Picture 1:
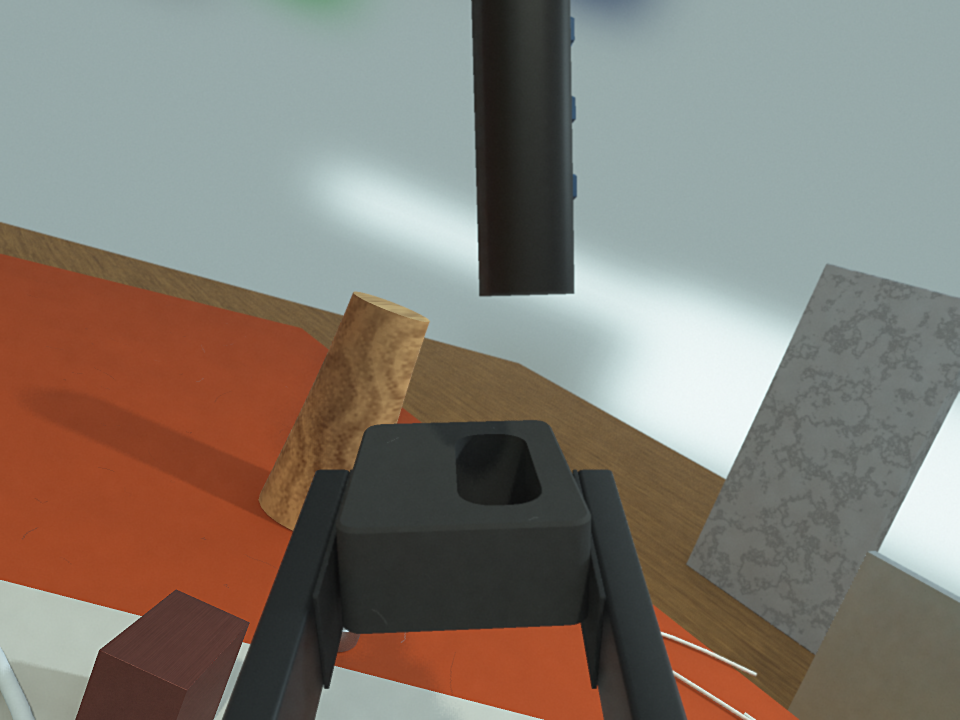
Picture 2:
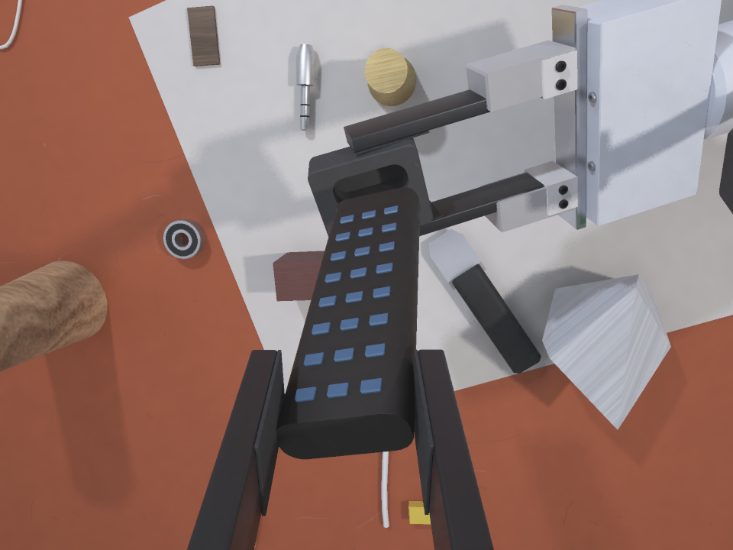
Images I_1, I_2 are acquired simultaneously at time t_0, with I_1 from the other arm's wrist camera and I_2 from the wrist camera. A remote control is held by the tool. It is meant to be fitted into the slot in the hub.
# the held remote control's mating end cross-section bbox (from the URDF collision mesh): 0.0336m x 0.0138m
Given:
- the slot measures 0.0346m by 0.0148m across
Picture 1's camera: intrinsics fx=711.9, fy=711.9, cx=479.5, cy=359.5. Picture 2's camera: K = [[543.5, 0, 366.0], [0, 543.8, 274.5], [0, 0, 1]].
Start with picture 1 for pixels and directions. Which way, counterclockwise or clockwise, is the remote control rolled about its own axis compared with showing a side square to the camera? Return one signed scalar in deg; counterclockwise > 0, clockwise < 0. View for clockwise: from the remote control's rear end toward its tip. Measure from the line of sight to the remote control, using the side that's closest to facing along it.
7
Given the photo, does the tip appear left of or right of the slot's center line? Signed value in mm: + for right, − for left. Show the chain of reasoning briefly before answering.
Tip at (522, 295), slot at (494, 465)
Gap along the axis ≈ 32.6 mm
Pushed straight in, it lands at (521, 469)
Its miss has a component of 26.9 px right
Scale that way ≈ 5.33 px/mm
Offset = 26.9 / 5.33 = 5.0 mm
So: 5.0
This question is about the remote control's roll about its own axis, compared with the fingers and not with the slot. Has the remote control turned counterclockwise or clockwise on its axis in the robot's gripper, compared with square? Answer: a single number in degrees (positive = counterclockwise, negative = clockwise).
17
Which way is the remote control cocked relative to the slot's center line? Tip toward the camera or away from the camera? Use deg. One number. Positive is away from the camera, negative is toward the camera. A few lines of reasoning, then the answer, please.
If it were straight, the remote control would be seen about 81° from end-on
It's seen about 90° from end-on
Its rear end leans 90 - 81 = 9° away from the camera, so its tip points toward the camera
So: -9
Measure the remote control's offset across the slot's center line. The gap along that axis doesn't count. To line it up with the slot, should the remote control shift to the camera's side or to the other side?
the other side
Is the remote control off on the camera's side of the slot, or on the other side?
the camera's side
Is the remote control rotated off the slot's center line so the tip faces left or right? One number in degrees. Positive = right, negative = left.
1
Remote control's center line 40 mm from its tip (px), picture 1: (517, 59)
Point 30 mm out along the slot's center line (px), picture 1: (494, 308)
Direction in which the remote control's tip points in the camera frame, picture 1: [0.03, 1.00, 0.09]
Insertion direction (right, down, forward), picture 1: [0.01, 0.97, 0.24]
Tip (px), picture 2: (377, 208)
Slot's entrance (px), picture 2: (370, 186)
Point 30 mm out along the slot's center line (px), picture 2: (375, 217)
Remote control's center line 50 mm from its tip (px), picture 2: (366, 285)
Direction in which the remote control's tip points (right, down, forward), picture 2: [0.09, -0.59, 0.80]
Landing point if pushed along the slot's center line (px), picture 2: (372, 175)
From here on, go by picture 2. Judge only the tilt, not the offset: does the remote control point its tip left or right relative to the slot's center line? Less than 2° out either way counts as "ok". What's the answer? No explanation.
Right
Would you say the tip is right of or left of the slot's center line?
Right
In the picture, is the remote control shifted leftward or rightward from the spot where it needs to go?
It's shifted rightward.
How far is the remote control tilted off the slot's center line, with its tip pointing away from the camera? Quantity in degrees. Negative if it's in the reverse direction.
-2
